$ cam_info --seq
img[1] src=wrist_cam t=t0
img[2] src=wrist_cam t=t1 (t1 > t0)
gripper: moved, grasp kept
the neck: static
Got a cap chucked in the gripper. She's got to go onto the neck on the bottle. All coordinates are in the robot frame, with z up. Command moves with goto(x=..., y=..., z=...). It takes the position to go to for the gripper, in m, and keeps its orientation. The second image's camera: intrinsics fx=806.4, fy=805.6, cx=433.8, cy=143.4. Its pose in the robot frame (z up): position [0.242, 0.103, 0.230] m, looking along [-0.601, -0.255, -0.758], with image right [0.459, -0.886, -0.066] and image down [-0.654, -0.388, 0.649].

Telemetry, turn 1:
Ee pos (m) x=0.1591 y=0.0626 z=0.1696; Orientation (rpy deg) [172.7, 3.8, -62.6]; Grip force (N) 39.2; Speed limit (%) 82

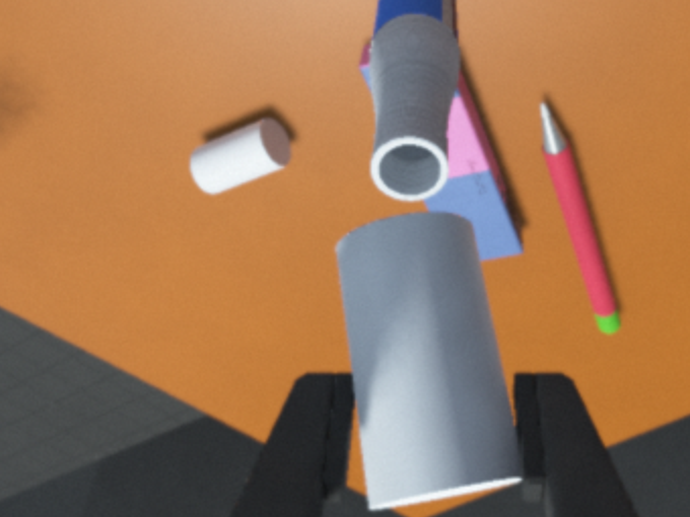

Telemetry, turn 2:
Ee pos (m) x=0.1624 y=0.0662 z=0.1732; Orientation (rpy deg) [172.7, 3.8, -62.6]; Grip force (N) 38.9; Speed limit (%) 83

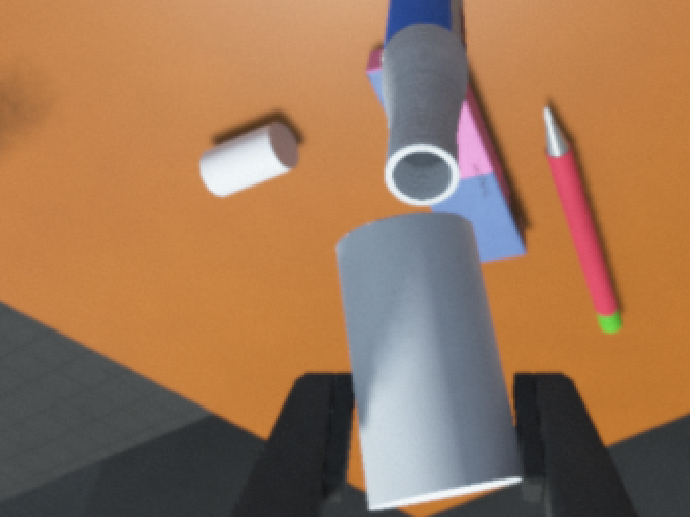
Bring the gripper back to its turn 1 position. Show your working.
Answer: Now at x=0.1624 y=0.0662 z=0.1732
Move by x=-0.0033 y=-0.0036 z=-0.0036
x: 0.1624 - 0.0033 = 0.1591
y: 0.0662 - 0.0036 = 0.0626
z: 0.1732 - 0.0036 = 0.1696
Answer: goto(x=0.1591, y=0.0626, z=0.1696)

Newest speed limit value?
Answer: 83%

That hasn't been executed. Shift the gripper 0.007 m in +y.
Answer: goto(x=0.1624, y=0.0732, z=0.1732)
